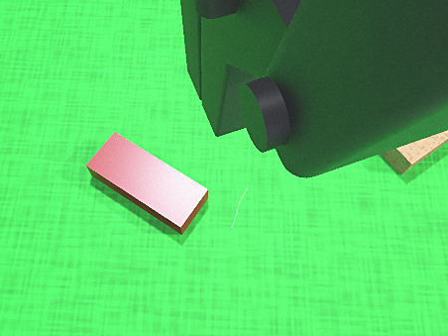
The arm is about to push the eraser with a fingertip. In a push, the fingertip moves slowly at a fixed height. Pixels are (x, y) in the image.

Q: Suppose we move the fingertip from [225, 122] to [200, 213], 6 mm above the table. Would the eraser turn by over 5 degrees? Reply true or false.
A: true
